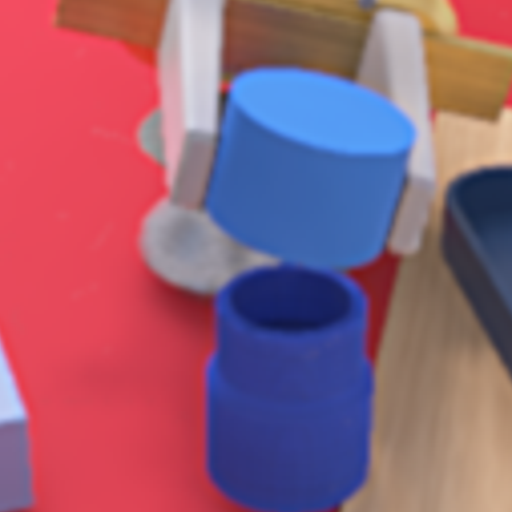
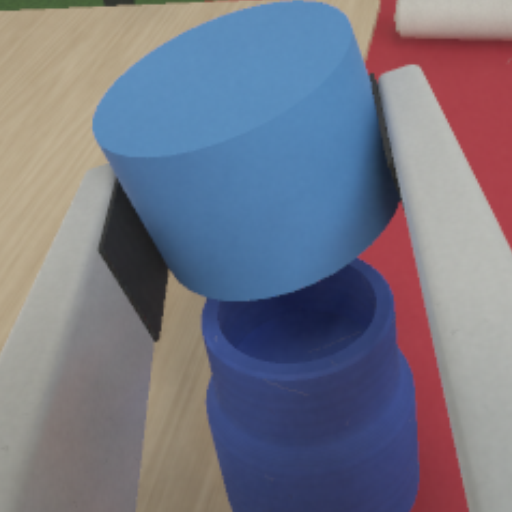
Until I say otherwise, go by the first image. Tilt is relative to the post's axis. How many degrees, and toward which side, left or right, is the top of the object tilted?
13 degrees, right
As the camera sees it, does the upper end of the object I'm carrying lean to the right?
Yes
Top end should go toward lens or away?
toward
